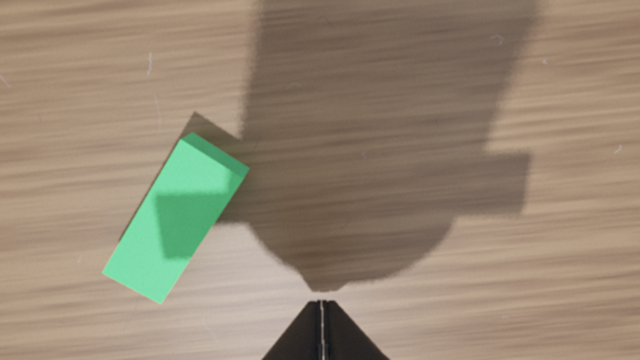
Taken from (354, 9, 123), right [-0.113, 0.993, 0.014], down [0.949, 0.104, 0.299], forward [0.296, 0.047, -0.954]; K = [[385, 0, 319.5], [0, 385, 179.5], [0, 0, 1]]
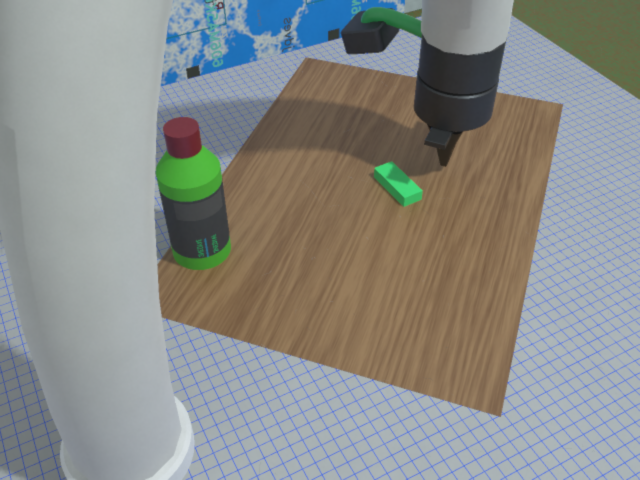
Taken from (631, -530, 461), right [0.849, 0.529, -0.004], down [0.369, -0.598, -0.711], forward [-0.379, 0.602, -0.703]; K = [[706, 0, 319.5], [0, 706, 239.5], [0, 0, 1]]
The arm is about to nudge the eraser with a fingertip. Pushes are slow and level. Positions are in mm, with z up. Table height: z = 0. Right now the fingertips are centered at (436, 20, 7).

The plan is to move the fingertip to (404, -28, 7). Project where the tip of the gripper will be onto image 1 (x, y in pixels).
(183, 206)

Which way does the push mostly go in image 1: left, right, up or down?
left

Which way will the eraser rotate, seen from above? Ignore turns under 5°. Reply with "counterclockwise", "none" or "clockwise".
counterclockwise
